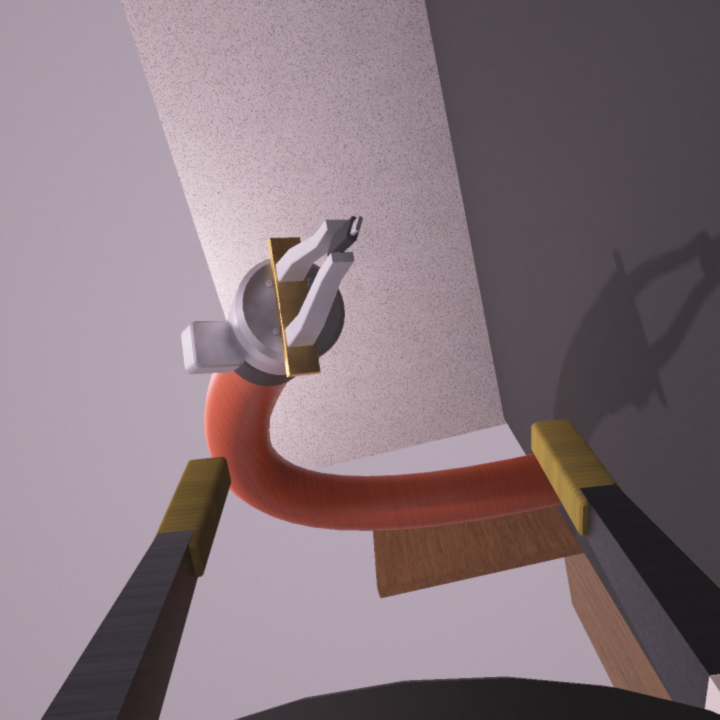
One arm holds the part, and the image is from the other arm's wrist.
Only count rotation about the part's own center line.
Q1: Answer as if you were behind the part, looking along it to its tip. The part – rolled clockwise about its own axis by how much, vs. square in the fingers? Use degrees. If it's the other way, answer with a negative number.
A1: -24
